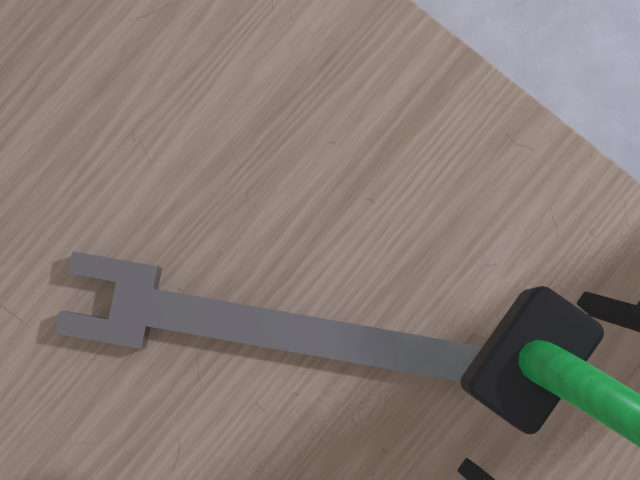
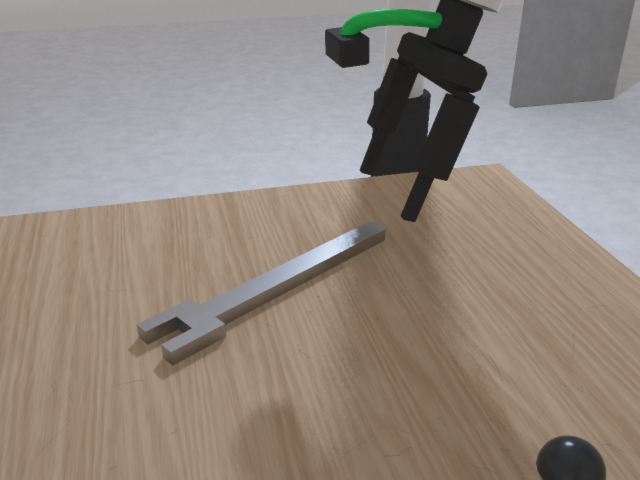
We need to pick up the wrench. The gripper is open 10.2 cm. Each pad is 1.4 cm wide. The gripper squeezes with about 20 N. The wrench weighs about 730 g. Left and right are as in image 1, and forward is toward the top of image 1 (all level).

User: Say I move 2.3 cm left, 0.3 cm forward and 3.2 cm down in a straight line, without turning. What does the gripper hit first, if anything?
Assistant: Nothing
